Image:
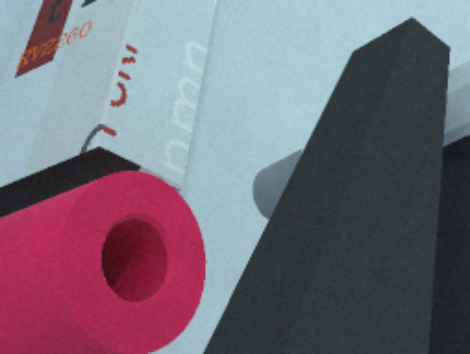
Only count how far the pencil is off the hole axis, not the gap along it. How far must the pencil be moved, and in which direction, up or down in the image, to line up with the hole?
2 mm down

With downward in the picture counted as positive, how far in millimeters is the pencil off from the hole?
-2 mm

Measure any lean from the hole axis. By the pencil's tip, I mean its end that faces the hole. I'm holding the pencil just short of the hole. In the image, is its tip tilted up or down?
Down

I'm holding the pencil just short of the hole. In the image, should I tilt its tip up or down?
Up

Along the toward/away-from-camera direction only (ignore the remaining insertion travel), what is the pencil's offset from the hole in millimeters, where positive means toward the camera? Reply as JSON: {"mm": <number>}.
{"mm": 3}

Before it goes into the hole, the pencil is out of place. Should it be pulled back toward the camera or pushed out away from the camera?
Pushed out

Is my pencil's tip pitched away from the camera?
Yes.

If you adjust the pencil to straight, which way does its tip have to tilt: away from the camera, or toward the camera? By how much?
Toward the camera, 10 degrees

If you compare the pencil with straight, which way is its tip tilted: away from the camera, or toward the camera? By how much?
Away from the camera, 10 degrees
